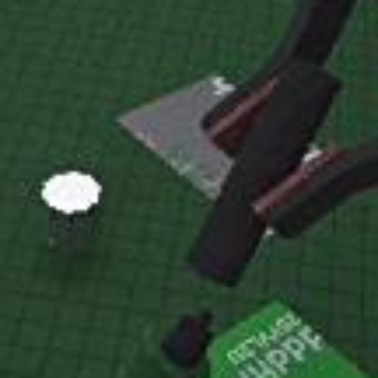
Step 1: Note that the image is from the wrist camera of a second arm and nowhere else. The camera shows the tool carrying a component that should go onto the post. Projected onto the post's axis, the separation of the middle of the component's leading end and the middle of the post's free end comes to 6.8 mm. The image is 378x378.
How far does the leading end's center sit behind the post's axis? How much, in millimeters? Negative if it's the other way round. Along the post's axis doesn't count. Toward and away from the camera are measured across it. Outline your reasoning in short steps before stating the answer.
Leading end at (211, 271), post at (207, 313)
Gap along the axis ≈ 6.8 mm
Pushed straight on, it lands at (196, 292)
Its miss has a component of 11.0 px away from the viewer
Scale that way ≈ 2.09 px/mm
Offset = 11.0 / 2.09 = 5.3 mm
Answer: 5.3
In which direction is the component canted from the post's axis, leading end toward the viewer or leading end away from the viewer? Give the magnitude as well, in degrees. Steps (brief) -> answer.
If it were straight, the component would be seen about 63° from end-on
It's seen about 70° from end-on
Its rear end leans 70 - 63 = 7° away from the viewer, so its leading end points toward the viewer
Answer: Toward, 7°
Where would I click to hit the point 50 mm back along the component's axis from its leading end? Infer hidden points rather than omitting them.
(312, 75)
